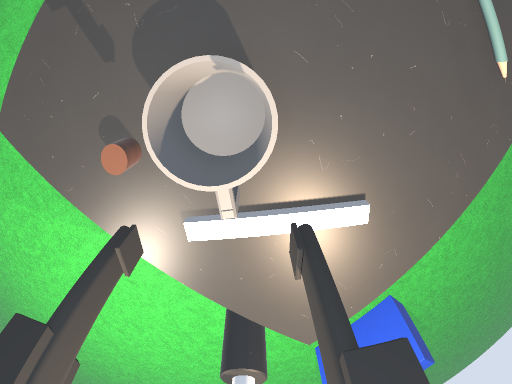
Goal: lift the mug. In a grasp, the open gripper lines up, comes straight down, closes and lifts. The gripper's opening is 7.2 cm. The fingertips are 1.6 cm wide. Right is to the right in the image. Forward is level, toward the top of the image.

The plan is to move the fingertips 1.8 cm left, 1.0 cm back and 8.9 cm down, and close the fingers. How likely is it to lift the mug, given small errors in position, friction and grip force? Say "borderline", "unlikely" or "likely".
likely
